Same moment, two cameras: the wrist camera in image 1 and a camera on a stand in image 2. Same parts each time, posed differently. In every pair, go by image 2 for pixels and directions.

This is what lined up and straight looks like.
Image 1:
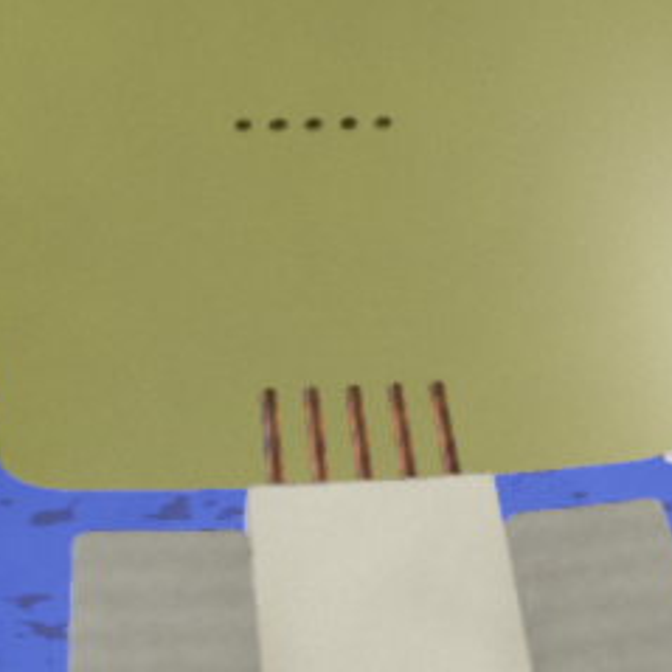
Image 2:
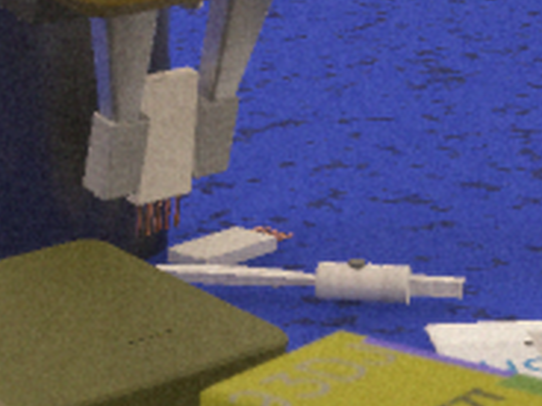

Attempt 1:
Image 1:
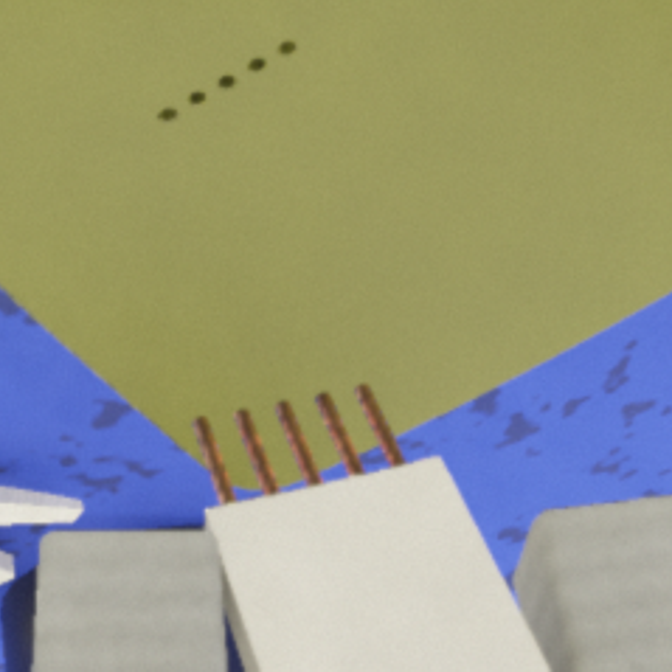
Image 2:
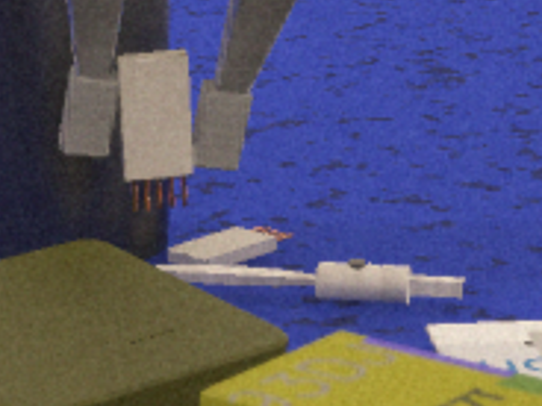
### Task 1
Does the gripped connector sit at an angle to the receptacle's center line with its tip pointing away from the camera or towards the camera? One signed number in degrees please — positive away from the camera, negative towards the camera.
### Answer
+4
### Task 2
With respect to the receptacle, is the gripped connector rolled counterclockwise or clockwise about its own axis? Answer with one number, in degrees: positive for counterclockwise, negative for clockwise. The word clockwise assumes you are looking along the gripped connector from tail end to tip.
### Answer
-32
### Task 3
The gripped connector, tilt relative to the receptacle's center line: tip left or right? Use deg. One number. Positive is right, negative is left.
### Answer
+6
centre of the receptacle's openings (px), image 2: x=150, y=336
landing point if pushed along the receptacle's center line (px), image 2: x=152, y=329
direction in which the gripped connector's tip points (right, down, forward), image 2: [0.07, 0.88, 0.48]

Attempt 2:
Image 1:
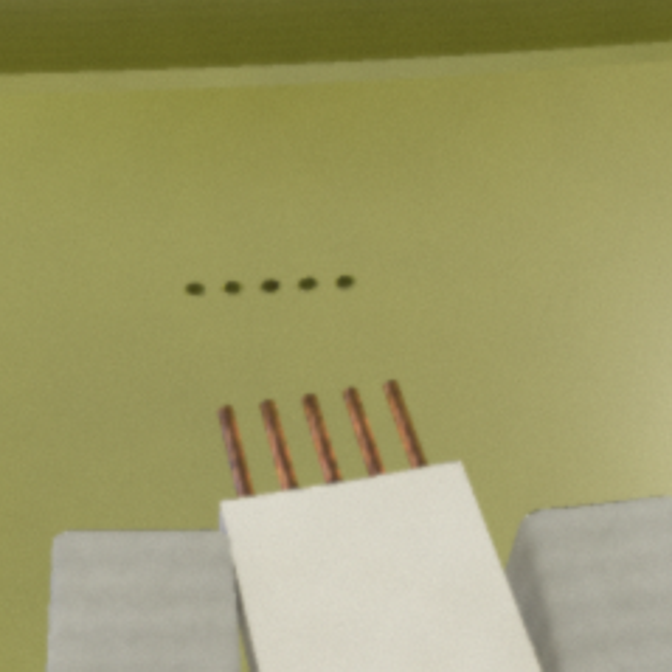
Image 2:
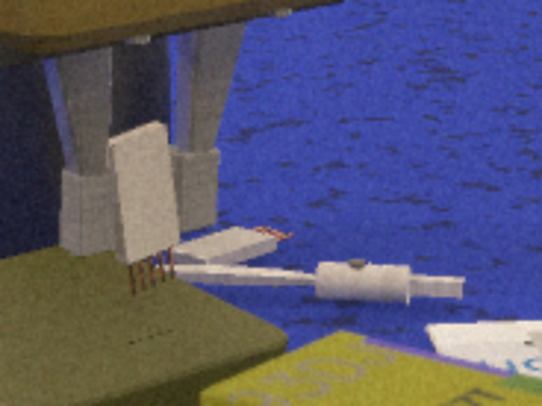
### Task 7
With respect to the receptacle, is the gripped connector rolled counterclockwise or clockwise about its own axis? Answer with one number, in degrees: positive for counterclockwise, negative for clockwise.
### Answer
-1
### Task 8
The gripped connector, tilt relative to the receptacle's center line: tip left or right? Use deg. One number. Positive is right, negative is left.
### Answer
+10
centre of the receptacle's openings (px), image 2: x=150, y=336
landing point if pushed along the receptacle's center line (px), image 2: x=150, y=340
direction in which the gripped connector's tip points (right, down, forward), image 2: [0.14, 0.90, 0.41]

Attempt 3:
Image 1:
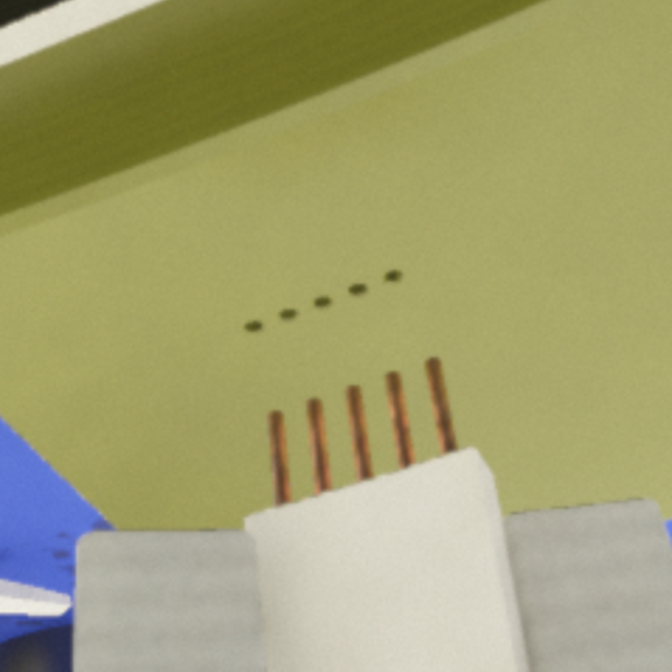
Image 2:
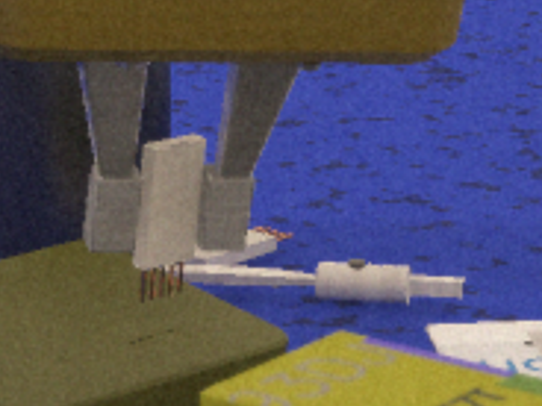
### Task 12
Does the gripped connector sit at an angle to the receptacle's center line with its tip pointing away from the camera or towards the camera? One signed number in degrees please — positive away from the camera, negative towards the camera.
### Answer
-1
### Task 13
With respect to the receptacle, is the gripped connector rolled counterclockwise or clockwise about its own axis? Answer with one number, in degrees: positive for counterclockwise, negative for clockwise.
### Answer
+2
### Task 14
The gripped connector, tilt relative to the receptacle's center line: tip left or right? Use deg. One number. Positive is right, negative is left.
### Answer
-2
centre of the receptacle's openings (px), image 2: x=150, y=336
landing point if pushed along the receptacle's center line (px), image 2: x=157, y=346
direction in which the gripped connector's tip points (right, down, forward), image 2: [-0.06, 0.92, 0.40]
